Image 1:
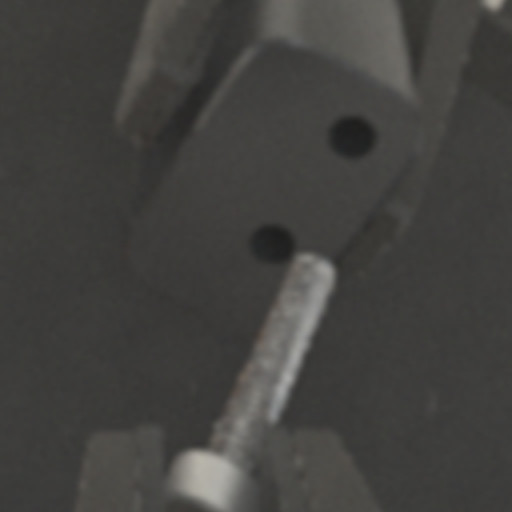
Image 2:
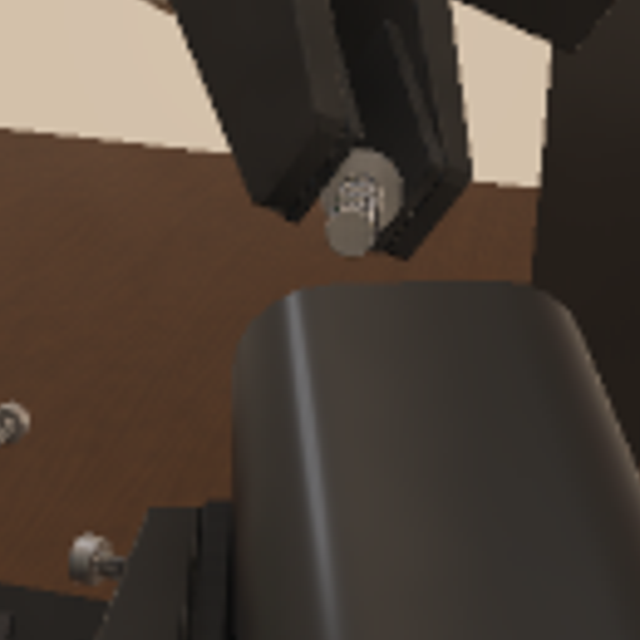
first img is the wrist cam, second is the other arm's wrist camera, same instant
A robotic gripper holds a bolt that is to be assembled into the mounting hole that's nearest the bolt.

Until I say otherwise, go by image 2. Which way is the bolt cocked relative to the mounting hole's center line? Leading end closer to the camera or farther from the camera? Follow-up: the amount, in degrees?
Closer, 22.4°
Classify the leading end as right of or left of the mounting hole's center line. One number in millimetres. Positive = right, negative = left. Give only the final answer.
2.3
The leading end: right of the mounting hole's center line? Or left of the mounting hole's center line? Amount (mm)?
Right, 2.3 mm
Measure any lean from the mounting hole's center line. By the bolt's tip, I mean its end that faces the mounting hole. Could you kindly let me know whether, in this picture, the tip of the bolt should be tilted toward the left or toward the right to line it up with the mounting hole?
The tip should be tilted toward the right.
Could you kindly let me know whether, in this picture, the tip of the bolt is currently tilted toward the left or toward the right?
The tip is tilted toward the left.
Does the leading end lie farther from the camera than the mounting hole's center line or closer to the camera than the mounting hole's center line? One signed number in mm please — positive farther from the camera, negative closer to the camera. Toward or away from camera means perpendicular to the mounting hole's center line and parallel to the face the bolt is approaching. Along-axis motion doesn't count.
5.0
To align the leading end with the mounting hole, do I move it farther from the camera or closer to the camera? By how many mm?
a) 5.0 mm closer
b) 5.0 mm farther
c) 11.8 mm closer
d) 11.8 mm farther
a
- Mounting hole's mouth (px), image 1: [352, 137]
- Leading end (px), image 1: [314, 271]
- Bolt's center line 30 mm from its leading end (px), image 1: [216, 494]
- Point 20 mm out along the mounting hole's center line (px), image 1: [357, 214]
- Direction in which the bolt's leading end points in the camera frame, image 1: [0.44, -0.55, 0.71]
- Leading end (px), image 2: [350, 233]
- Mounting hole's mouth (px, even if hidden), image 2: [347, 374]
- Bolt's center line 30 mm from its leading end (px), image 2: [361, 192]
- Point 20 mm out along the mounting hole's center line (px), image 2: [326, 241]
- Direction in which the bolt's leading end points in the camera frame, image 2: [-0.08, 0.00, -1.00]
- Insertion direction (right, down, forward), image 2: [0.06, 0.36, -0.93]
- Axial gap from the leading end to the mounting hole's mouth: 29.0 mm
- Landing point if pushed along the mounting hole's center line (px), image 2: [385, 421]
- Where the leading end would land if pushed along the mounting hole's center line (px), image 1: [313, 151]
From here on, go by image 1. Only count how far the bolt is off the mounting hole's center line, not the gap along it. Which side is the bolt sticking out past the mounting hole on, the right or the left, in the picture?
left
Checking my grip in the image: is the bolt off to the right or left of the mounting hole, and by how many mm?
Left, 5.2 mm
